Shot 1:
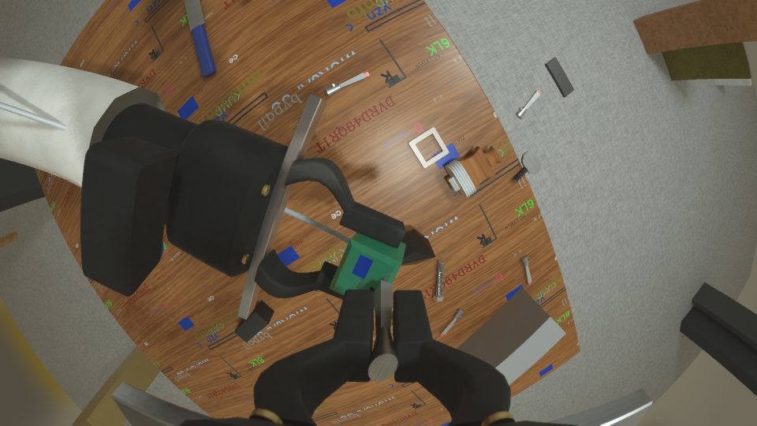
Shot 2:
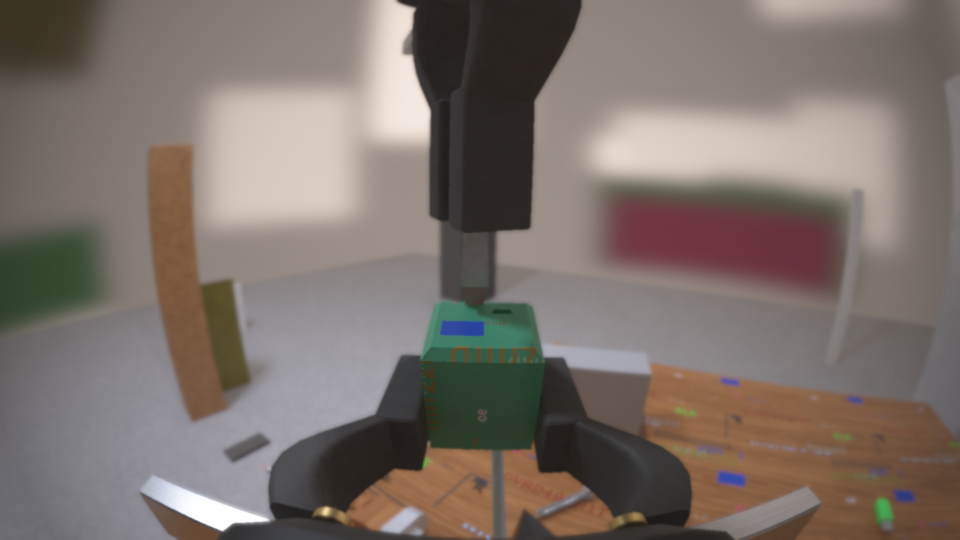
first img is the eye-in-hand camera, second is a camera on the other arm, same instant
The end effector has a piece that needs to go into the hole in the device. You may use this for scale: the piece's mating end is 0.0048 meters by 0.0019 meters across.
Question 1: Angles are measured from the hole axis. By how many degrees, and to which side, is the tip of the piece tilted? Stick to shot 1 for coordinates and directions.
8° to the left
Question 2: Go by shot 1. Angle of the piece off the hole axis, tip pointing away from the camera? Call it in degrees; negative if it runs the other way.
-1
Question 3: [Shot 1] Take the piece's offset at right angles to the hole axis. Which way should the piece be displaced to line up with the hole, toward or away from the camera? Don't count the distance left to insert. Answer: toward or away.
away
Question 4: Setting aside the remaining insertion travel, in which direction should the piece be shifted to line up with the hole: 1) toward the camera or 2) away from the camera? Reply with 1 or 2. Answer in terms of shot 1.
2
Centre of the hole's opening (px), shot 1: (370, 292)
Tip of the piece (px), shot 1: (383, 283)
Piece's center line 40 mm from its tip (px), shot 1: (383, 345)
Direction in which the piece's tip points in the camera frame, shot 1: [0.02, -0.23, 0.97]
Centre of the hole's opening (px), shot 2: (501, 311)
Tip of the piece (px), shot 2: (474, 303)
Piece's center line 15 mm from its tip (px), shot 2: (475, 243)
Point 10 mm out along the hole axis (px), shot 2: (503, 273)
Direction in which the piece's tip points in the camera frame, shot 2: [-0.02, 0.96, 0.27]
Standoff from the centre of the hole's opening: 0 mm
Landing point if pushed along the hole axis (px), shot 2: (474, 304)
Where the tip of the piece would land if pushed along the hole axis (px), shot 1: (383, 282)
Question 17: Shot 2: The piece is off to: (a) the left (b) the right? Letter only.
a
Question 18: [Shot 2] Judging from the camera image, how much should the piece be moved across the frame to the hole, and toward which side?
7 mm toward the right
